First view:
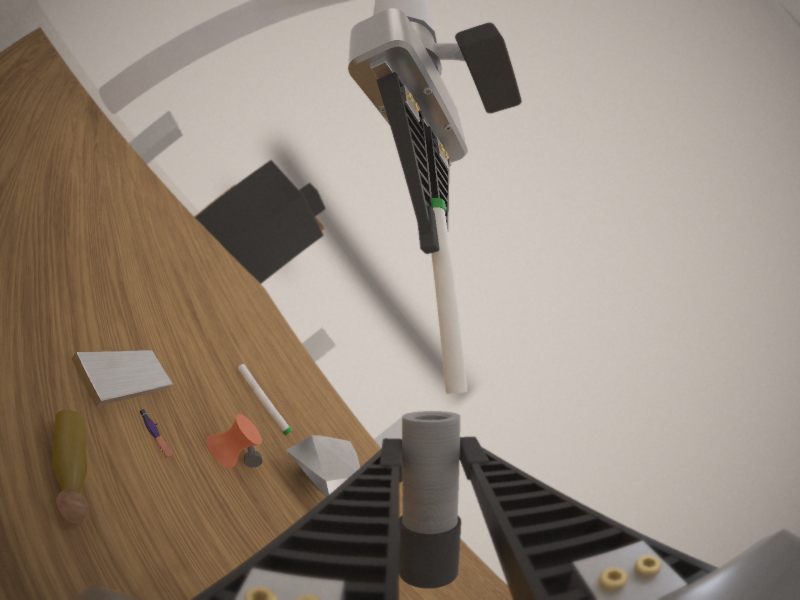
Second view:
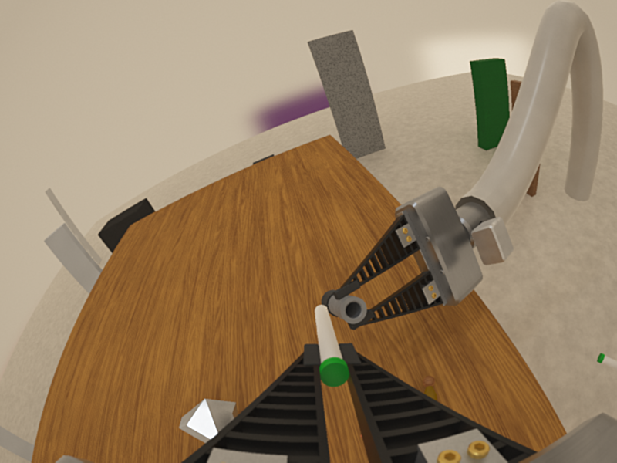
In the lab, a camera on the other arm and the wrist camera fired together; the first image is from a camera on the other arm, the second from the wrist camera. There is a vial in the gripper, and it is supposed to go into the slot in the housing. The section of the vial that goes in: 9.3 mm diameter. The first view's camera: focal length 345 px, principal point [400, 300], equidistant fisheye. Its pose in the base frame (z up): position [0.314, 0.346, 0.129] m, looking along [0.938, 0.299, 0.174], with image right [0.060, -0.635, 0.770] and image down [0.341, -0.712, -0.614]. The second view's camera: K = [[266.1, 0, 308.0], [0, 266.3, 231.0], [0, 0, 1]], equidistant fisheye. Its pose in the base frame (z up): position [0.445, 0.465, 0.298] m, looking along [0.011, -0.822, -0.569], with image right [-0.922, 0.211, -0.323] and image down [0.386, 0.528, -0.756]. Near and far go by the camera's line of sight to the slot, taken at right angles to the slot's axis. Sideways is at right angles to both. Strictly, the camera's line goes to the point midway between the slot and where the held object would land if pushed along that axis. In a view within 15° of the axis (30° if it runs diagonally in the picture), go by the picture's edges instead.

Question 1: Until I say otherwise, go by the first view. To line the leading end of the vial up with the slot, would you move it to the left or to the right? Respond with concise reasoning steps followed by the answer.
Tip at [456, 392], slot at [431, 416]
Gap along the axis ≈ 5.2 mm
Pushed straight in, it lands at [456, 404]
Its miss has a component of 25.1 px to the right
Scale that way ≈ 2.56 px/mm
Offset = 25.1 / 2.56 = 9.8 mm
Final answer: left
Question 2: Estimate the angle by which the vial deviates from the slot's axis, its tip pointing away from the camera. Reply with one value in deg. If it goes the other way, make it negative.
-10
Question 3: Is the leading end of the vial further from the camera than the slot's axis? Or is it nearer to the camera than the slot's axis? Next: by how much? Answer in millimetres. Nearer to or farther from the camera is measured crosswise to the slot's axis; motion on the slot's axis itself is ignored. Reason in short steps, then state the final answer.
The first view: tip at [456, 392], slot at [431, 416]
The second view: tip at [321, 310], slot at [353, 310]
Let g be the gap along the axis, d the offset away from the first view's camera, and s the offset to the right in the first view
s ≈ 9.8 mm
In the first view it looks 9.7 mm out along the axis: 0.98 g + 0.19 d - 0.01 s = 9.7
In the second view it looks -21.3 mm out along the axis: 0.34 g - 0.69 d - 0.64 s = -21.3
Solving: g = 5.3 mm, d = 24.4 mm
Final answer: further, 24.4 mm
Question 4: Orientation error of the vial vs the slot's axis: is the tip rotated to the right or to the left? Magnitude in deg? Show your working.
Tip at [456, 392]
50 mm back along its center line: [444, 282]
If it were straight, that would be at [454, 276]
The difference has a component of 9.8 px to the left
At about 2.24 px/mm, that's 9.8 / 2.24 = 4.4 mm
Its back end leans asin(4.4 / 50) = 5° that way, so its tip points to the right
Final answer: right, 5°
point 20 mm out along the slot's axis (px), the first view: [431, 360]
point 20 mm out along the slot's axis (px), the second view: [362, 313]
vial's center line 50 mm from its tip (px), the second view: [326, 335]
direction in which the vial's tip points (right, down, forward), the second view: [-0.01, 0.02, 1.00]
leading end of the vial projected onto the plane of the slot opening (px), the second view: [319, 309]
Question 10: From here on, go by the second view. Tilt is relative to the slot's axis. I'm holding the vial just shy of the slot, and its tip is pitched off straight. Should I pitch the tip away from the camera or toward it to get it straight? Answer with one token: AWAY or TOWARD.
TOWARD
